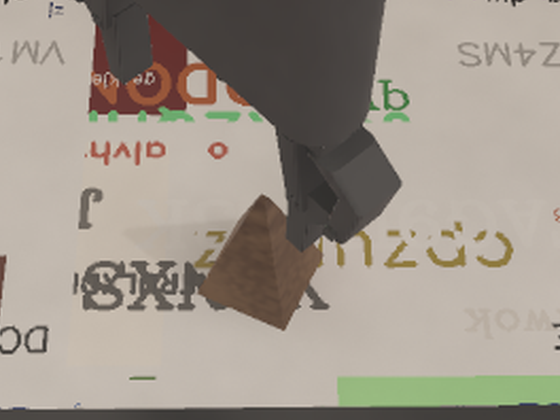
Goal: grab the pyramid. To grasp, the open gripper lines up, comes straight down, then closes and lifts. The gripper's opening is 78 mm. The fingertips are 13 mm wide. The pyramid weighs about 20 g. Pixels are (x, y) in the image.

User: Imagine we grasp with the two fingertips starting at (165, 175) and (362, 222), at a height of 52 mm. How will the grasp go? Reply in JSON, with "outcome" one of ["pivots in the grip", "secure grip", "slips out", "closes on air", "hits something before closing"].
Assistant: {"outcome": "secure grip"}
